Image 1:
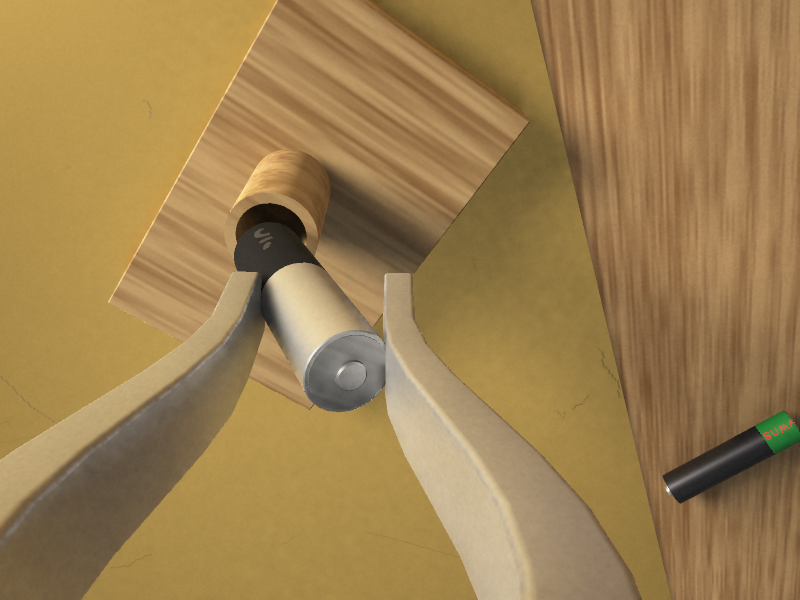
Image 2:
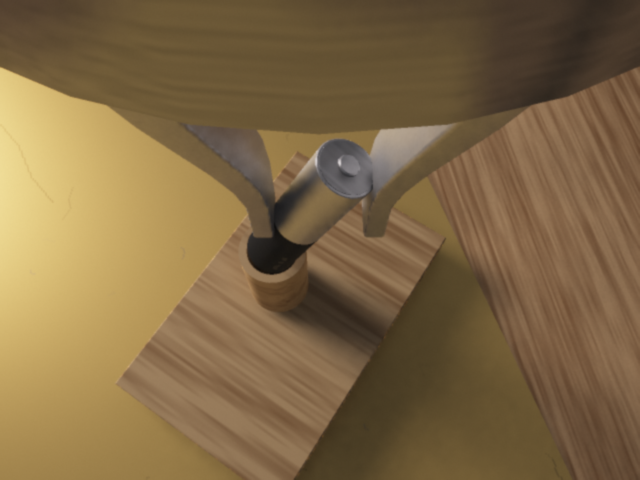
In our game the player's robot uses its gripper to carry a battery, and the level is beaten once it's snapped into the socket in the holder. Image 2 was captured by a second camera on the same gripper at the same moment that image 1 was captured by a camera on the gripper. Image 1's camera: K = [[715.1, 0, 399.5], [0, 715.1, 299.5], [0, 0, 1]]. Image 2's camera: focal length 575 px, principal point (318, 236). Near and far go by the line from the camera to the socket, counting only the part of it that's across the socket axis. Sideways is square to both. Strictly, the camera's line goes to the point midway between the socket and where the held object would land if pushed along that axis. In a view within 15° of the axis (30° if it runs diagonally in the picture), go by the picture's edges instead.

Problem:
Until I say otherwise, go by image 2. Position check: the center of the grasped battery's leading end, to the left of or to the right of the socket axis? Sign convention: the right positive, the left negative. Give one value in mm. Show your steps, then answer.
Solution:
Leading end at (270, 249), socket at (272, 250)
Gap along the axis ≈ 5.2 mm
Pushed straight in, it lands at (272, 255)
Its miss has a component of 1.4 px to the left
Scale that way ≈ 3.42 px/mm
Offset = 1.4 / 3.42 = 0.4 mm
=> -0.4

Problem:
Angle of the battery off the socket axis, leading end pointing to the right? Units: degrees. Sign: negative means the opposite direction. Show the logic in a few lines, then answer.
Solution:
Leading end at (270, 249)
50 mm back along its center line: (347, 167)
If it were straight, that would be at (251, 160)
The difference has a component of 93.0 px to the right
At about 4.81 px/mm, that's 93.0 / 4.81 = 19.3 mm
Its tail end leans asin(19.3 / 50) = 23° that way, so its leading end points to the left
=> -23

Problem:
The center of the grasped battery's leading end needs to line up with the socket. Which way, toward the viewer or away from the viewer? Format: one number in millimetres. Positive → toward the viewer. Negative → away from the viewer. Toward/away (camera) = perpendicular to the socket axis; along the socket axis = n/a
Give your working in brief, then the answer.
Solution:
Image 2: leading end at (270, 249), socket at (272, 250)
Image 1: leading end at (267, 254), socket at (271, 236)
Let g be the gap along the axis, d the offset away from image 2's camera, and s the offset to the right in image 2
s ≈ -0.4 mm
In image 2 it looks 0.4 mm out along the axis: 0.37 g + 0.93 d = 0.4
In image 1 it looks 3.6 mm out along the axis: 0.41 g - 0.73 d - 0.55 s = 3.6
Solving: g = 5.3 mm, d = -1.7 mm
=> -1.7
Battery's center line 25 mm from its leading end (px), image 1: (302, 304)
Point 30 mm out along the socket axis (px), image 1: (245, 301)
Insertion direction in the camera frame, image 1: [0.00, -0.46, 0.89]
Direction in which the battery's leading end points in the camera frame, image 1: [-0.40, -0.41, 0.82]
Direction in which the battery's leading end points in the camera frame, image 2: [-0.39, 0.36, 0.84]
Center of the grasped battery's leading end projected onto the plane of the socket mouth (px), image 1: (271, 244)
